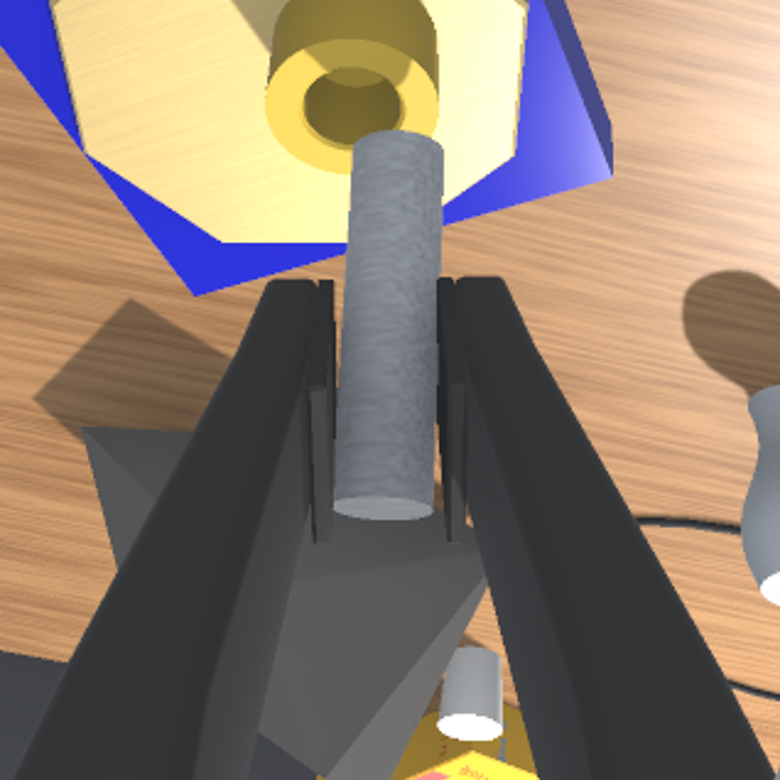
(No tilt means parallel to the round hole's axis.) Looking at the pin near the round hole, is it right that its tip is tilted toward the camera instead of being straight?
Yes
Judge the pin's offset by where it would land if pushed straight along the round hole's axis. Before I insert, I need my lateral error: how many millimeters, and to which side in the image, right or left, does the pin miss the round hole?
7.0 mm, right
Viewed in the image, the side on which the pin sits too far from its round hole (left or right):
Right
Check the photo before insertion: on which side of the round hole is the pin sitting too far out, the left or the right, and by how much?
The right, 7.0 mm
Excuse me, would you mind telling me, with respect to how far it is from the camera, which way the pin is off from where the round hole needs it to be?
Too near the camera
